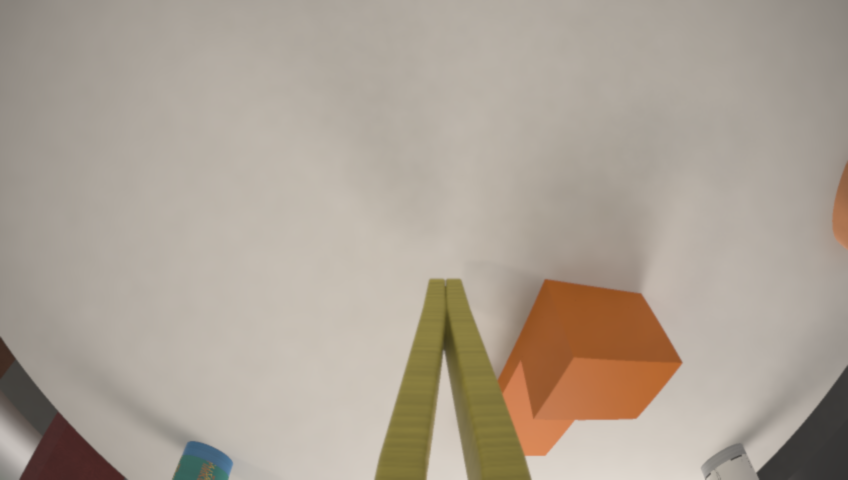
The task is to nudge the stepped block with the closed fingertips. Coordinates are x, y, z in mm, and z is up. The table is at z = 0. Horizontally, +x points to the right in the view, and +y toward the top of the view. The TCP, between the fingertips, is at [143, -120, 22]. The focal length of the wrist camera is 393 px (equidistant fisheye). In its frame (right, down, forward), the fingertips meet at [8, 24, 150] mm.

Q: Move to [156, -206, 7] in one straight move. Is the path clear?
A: Yes

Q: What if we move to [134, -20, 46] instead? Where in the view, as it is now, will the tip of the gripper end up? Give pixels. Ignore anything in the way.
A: [415, 20]
